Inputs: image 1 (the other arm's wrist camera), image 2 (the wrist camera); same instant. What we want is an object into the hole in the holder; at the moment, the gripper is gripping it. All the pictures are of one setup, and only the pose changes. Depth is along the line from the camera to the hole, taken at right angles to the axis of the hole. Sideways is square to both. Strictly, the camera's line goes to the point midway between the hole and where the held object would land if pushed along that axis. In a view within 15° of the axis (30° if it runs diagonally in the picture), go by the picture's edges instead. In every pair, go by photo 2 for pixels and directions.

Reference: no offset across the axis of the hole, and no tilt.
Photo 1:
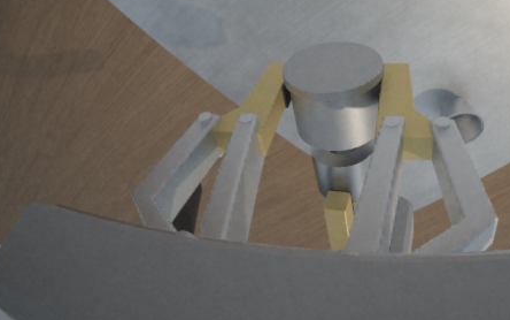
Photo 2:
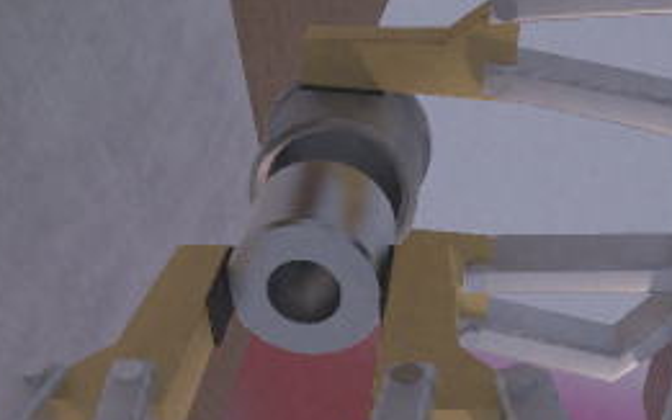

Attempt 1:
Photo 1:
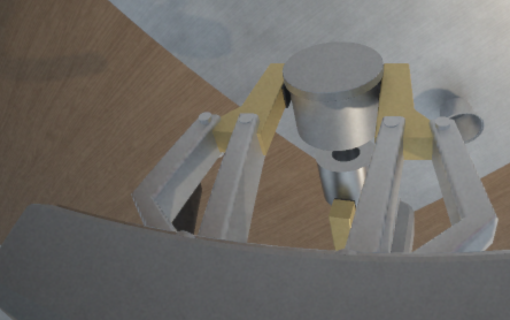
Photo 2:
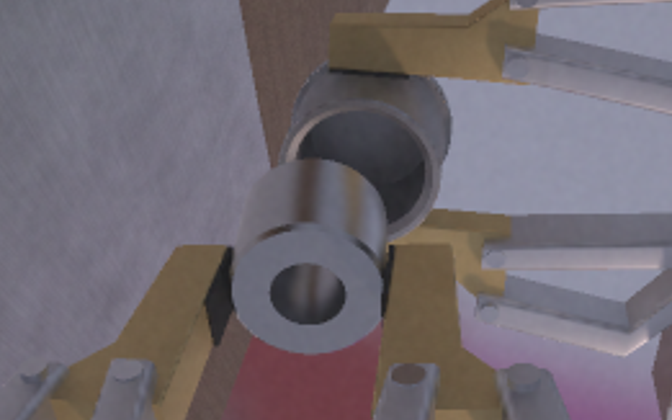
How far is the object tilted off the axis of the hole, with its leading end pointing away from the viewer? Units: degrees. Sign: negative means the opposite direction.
-1
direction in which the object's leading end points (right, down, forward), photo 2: [-0.12, -0.54, 0.83]

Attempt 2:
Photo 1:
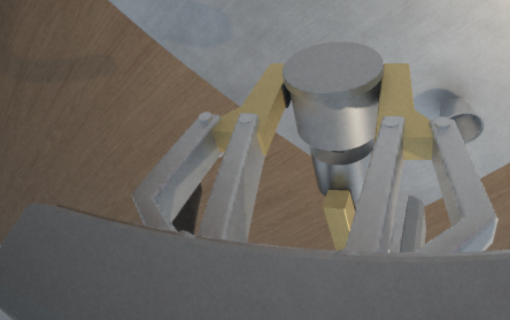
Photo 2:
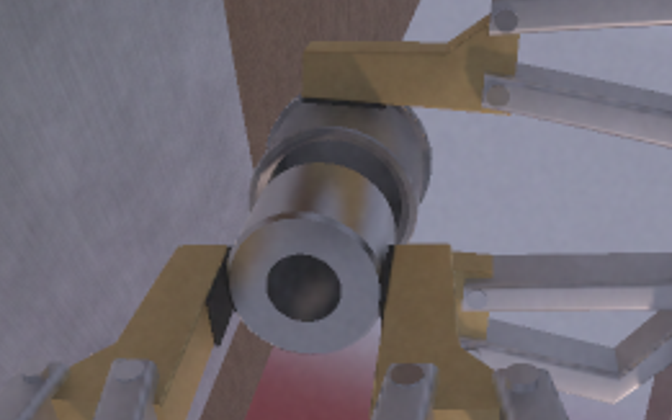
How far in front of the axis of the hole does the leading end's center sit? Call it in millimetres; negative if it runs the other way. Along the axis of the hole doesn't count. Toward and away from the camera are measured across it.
0
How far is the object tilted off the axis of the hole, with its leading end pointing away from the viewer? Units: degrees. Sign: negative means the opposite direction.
0
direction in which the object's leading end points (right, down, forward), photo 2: [-0.02, -0.43, 0.90]

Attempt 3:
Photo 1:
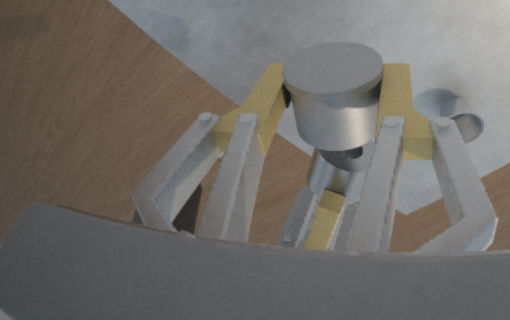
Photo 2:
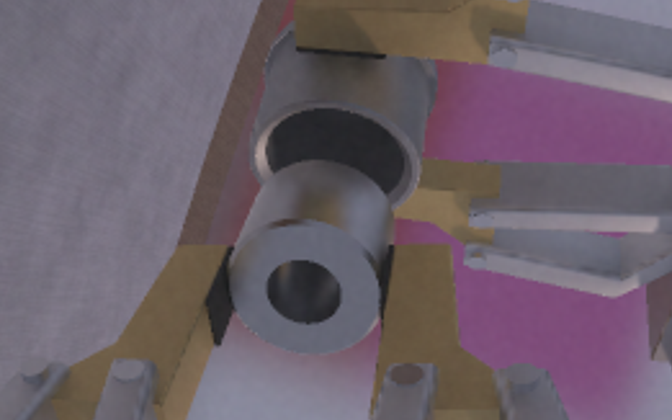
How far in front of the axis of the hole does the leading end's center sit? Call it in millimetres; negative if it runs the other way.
-2
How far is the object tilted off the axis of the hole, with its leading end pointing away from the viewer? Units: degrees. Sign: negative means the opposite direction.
20
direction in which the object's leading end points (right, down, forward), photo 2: [-0.02, -0.50, 0.86]
